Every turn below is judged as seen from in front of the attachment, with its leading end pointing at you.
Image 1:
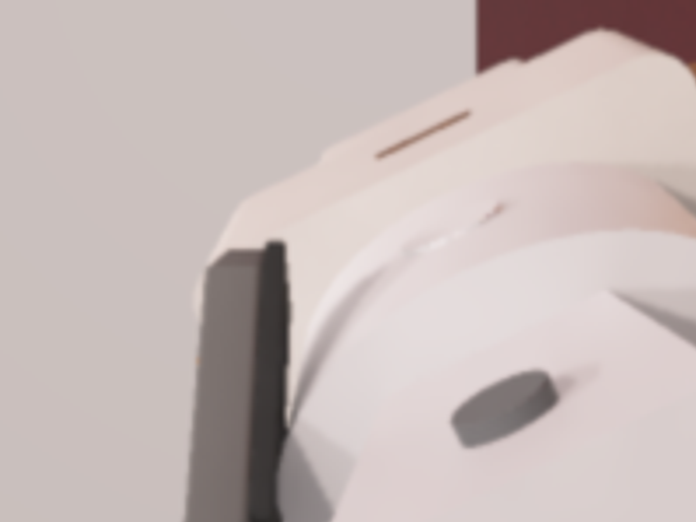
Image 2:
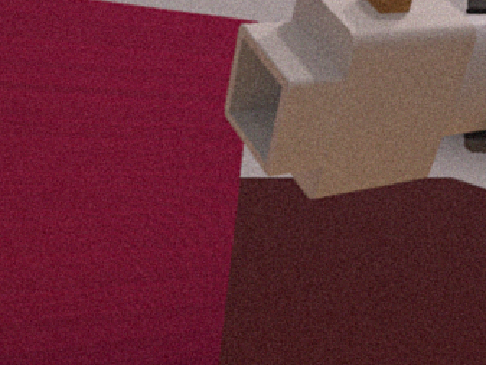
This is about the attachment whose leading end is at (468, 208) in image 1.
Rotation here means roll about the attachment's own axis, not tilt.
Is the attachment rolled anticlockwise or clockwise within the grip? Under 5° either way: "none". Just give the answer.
clockwise
